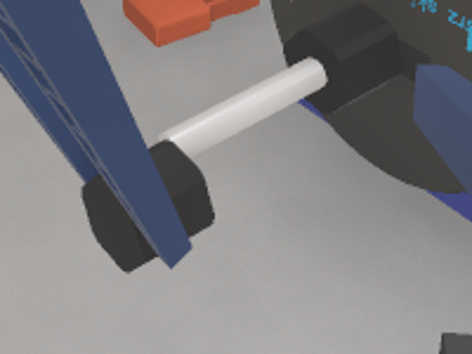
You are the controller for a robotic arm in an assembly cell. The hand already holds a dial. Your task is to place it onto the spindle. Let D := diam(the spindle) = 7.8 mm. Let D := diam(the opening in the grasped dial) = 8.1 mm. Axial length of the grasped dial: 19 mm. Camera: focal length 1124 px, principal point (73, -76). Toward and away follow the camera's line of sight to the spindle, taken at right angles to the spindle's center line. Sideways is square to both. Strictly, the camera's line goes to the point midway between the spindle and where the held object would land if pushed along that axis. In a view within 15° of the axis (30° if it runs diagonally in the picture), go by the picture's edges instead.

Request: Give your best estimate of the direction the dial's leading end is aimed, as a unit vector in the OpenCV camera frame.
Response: [0.82, -0.32, 0.47]
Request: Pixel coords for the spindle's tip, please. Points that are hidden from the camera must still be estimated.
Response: (162, 152)
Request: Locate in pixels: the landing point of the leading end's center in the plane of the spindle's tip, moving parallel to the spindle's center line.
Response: (186, 183)
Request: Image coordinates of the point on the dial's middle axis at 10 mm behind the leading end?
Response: (146, 205)
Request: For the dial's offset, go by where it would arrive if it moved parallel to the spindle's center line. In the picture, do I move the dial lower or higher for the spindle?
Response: Move it higher in the picture.
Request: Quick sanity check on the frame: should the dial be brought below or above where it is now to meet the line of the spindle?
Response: Above
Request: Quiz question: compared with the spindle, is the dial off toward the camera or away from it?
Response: Toward it
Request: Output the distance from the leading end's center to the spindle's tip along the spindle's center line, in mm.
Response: 1.0
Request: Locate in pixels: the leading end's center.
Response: (182, 185)
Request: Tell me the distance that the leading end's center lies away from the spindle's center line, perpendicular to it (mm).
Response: 8.9
